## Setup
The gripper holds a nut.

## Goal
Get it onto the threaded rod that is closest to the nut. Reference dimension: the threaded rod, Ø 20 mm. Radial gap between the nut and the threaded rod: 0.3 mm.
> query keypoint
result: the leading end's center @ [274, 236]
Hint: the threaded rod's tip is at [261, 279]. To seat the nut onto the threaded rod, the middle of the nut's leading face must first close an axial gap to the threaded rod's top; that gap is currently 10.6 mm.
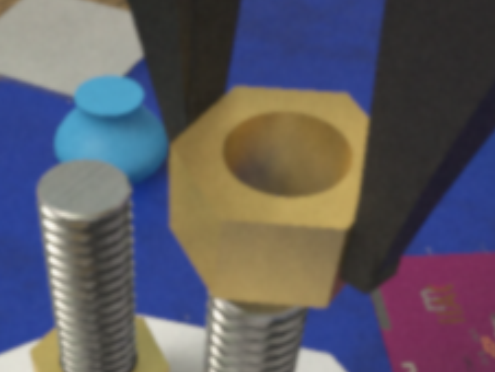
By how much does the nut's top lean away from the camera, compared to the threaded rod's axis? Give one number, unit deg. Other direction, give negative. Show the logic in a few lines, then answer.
If it were straight, the nut would be seen about 51° from end-on
It's seen about 48° from end-on
Its top leans 51 - 48 = 3° closer to the camera, so its leading end points farther from the camera
=> -3
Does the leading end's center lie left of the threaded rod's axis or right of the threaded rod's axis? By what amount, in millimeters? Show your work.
Leading end at [274, 236], threaded rod at [261, 279]
Gap along the axis ≈ 10.6 mm
Pushed straight on, it lands at [267, 282]
Its miss has a component of 6.3 px right
Scale that way ≈ 5.38 px/mm
Offset = 6.3 / 5.38 = 1.2 mm
=> Right, 1.2 mm
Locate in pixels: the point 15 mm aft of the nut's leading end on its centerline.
[285, 163]
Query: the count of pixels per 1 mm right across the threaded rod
5.4
